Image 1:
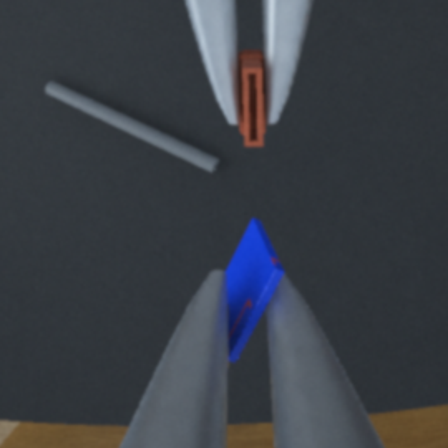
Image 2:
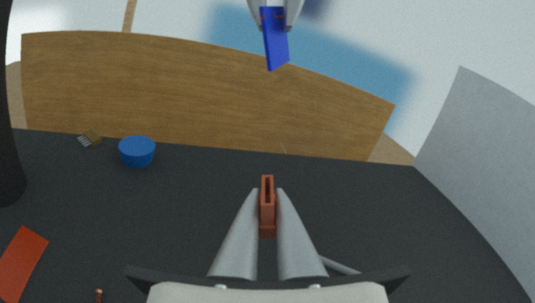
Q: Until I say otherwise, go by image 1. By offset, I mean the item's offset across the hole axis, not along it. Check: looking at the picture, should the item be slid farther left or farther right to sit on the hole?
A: Farther right
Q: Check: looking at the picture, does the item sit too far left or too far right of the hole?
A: Too far left
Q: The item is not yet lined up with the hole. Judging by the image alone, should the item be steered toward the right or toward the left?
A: Toward the right
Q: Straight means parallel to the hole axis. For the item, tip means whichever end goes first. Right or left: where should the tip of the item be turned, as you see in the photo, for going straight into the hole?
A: right
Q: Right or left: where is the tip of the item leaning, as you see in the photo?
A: left
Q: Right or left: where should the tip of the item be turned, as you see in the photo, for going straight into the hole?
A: right
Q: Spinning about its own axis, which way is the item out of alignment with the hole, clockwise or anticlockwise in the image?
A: It's out clockwise.
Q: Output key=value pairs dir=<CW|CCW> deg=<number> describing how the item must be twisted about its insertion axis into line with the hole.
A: dir=CCW deg=27.5
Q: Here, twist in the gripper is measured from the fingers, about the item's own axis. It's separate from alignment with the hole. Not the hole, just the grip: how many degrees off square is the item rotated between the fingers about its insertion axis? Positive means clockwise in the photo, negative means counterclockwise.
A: 26.9°
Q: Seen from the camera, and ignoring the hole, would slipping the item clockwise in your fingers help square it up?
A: No
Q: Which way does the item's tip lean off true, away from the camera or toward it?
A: Away
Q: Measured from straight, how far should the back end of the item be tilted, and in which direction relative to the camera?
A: 9.3°, away from the camera
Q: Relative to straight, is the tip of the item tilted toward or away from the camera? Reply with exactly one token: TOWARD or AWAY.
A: AWAY
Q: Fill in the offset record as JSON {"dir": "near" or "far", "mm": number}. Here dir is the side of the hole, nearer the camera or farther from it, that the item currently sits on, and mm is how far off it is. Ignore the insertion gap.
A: {"dir": "far", "mm": 20}
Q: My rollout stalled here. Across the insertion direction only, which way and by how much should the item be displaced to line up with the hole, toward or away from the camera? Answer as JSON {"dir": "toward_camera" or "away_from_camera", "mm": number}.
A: {"dir": "toward_camera", "mm": 20}
